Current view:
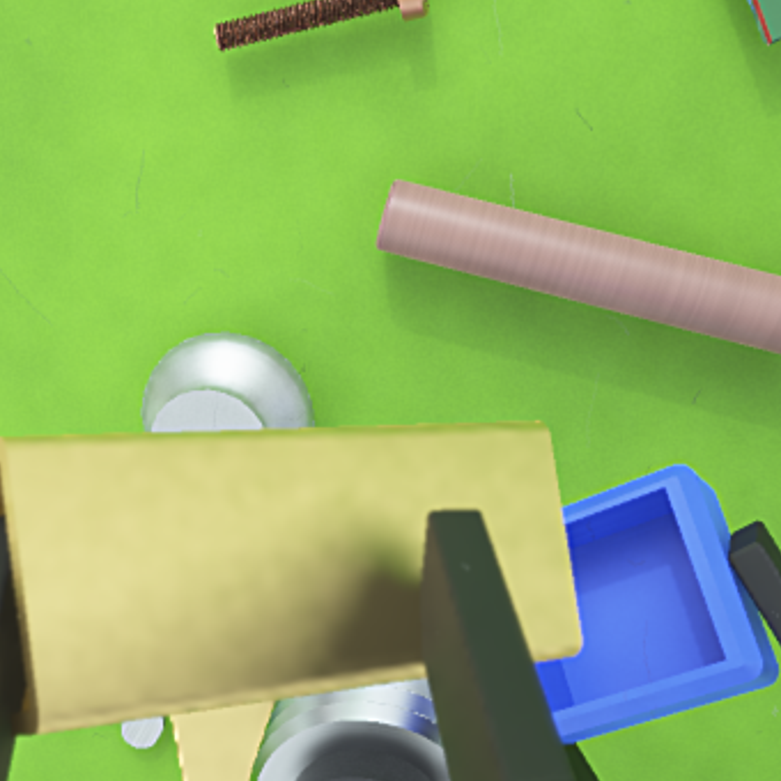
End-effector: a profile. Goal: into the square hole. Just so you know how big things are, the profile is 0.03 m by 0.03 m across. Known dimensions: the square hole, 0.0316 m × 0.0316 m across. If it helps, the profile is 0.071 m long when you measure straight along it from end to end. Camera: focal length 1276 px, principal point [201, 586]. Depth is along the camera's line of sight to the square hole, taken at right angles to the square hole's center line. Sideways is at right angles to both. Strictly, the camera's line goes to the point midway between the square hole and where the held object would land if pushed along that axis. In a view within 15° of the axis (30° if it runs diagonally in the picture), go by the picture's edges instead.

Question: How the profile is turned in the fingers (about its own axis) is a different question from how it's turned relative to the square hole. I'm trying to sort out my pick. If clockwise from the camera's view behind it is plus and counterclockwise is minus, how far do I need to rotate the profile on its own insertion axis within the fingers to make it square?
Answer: 15°

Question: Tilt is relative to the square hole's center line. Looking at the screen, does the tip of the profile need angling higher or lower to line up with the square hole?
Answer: Lower

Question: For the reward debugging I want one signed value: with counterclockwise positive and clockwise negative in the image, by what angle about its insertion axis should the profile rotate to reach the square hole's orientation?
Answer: 13°

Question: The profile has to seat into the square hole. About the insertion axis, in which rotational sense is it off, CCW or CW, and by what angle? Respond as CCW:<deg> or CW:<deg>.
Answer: CW:13

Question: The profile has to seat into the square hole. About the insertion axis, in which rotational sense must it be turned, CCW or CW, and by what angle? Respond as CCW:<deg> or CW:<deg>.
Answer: CCW:13

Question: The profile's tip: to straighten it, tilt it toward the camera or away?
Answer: Away, by 25°.
